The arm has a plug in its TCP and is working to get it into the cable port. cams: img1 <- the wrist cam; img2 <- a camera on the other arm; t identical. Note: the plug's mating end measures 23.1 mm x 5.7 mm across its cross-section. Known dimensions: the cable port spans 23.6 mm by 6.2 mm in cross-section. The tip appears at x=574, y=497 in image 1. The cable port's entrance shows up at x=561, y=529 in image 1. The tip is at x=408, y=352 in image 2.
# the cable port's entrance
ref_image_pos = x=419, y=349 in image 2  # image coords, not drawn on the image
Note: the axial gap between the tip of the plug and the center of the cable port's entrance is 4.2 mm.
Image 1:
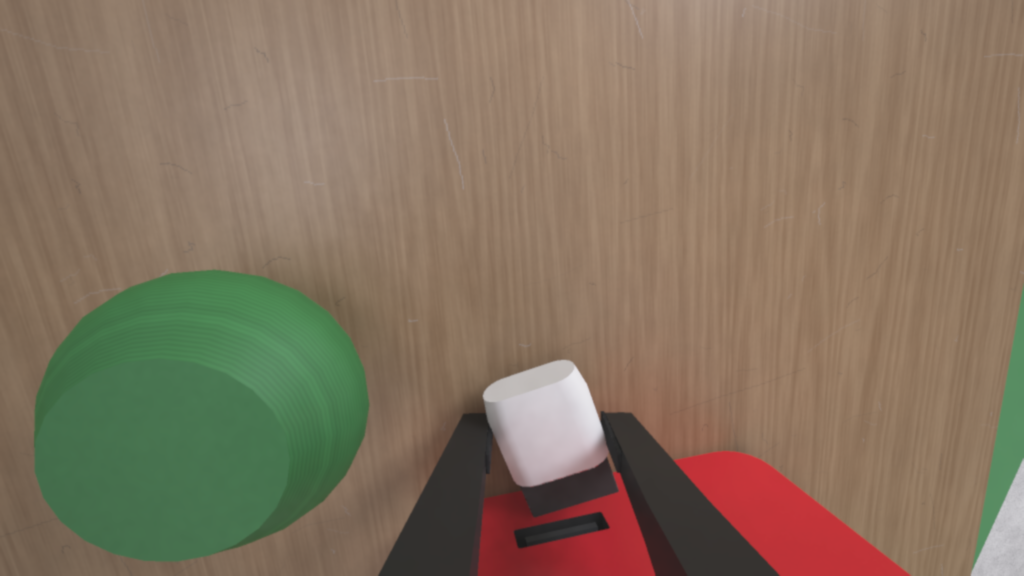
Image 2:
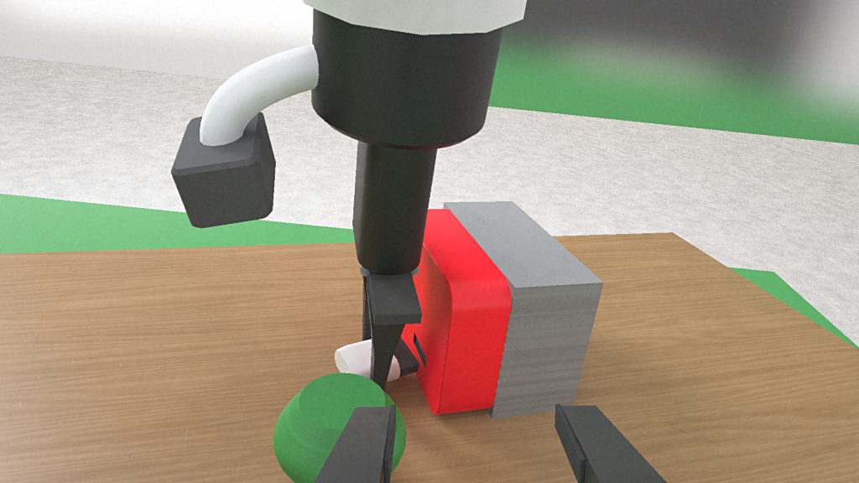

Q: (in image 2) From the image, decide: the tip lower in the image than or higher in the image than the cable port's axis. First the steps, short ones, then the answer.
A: Tip at x=408, y=352, cable port at x=419, y=349
Gap along the axis ≈ 4.2 mm
Pushed straight in, it lands at x=416, y=351
Its miss has a component of 1.6 px toward the bottom of the picture
Scale that way ≈ 1.97 px/mm
Offset = 1.6 / 1.97 = 0.8 mm
Answer: lower
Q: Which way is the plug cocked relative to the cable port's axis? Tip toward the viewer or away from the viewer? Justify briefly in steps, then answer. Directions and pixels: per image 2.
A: If it were straight, the plug would be seen about 76° from end-on
It's seen about 63° from end-on
Its back end leans 76 - 63 = 13° toward the viewer, so its tip points away from the viewer
Answer: away
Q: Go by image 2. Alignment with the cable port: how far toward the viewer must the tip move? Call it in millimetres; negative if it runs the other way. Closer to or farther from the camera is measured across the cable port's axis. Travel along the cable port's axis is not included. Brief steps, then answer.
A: Image 2: tip at x=408, y=352, cable port at x=419, y=349
Image 1: tip at x=574, y=497, cable port at x=561, y=529
Let g be the gap along the axis, d the offset away from image 2's camera, and s the offset downward in image 2
s ≈ 0.8 mm
In image 2 it looks 6.0 mm out along the axis: 0.96 g + 0.27 d = 6.0
In image 1 it looks 3.9 mm across the axis (right is positive): 0.63 d - 0.77 s = 3.9
Solving: g = 4.2 mm, d = 7.2 mm
Answer: +7.2
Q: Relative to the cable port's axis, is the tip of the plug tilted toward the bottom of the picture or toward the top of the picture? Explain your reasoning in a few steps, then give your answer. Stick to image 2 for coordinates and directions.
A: Tip at x=408, y=352
30 mm back along its center line: x=355, y=366
If it were straight, that would be at x=350, y=357
The difference has a component of 9.4 px toward the bottom of the picture
At about 2.04 px/mm, that's 9.4 / 2.04 = 4.6 mm
Its back end leans asin(4.6 / 30) = 9° that way, so its tip points toward the top of the picture
Answer: up
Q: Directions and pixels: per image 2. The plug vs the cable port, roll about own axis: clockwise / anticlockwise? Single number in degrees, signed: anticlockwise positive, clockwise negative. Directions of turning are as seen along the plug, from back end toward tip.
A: -11
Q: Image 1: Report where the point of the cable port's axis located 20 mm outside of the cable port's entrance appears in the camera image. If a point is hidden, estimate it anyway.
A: x=556, y=458
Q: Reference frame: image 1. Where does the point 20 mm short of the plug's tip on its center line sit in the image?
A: x=550, y=435
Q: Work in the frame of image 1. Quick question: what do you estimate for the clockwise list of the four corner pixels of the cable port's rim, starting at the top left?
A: x=513, y=530, x=601, y=511, x=610, y=528, x=518, y=549
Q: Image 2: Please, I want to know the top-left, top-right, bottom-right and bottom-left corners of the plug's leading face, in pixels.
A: x=398, y=333, x=420, y=363, x=418, y=371, x=397, y=341
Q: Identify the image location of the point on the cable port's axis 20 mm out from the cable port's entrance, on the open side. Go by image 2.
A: x=381, y=353
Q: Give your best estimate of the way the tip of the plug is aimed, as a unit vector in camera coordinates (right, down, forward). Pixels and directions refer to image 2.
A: [0.84, -0.13, 0.52]
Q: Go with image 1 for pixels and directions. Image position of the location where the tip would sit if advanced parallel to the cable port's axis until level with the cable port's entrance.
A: x=575, y=511
